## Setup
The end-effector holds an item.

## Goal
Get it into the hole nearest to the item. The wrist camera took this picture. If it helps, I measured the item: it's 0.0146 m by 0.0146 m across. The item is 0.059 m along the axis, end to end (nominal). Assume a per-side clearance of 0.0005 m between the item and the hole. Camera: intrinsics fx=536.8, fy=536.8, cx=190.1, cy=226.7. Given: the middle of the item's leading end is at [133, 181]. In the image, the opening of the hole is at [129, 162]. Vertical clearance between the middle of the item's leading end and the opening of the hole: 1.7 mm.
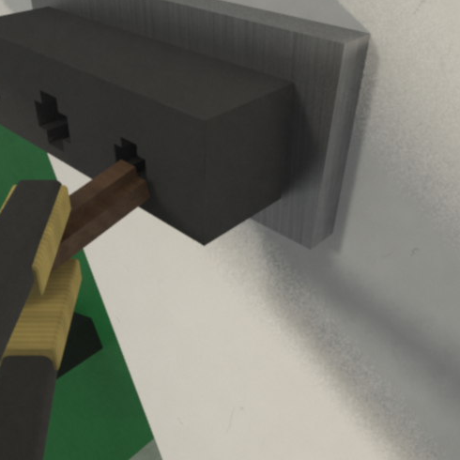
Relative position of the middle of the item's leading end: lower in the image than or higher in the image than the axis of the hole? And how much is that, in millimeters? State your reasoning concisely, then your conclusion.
Leading end at [133, 181], hole at [129, 162]
Gap along the axis ≈ 1.7 mm
Pushed straight in, it lands at [136, 179]
Its miss has a component of 18.0 px down in the image
Scale that way ≈ 3.09 px/mm
Offset = 18.0 / 3.09 = 5.8 mm
=> Lower, 5.8 mm
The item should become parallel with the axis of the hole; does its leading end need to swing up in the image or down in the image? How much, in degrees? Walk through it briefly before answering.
Leading end at [133, 181]
20 mm back along its center line: [85, 215]
If it were straight, that would be at [82, 204]
The difference has a component of 11.3 px down in the image
At about 3.28 px/mm, that's 11.3 / 3.28 = 3.4 mm
Its rear end leans asin(3.4 / 20) = 10° that way, so its leading end points up in the image
=> Down, 10°
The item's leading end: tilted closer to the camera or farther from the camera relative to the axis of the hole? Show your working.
If it were straight, the item would be seen about 58° from end-on
It's seen about 65° from end-on
Its rear end leans 65 - 58 = 7° farther from the camera, so its leading end points closer to the camera
=> Closer
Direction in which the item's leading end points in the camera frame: [0.69, -0.57, 0.45]
